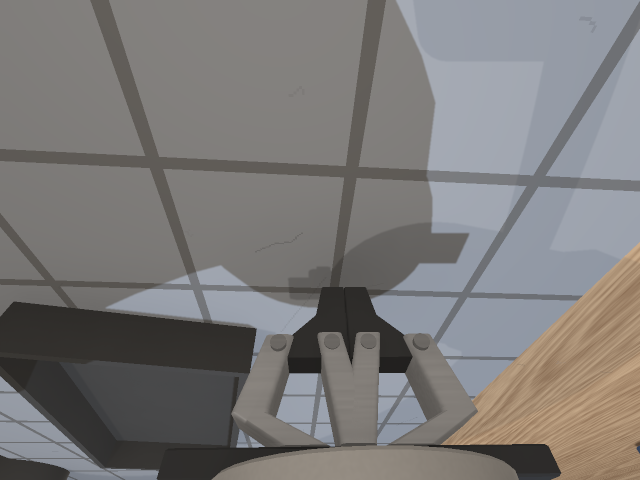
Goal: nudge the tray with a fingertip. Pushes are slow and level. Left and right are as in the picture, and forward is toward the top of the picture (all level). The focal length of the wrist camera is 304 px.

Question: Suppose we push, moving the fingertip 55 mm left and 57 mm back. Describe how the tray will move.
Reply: It slides along with almost no turn.

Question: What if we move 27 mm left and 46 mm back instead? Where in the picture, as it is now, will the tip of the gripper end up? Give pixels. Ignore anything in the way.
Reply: (278, 359)

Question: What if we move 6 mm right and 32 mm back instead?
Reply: (352, 342)
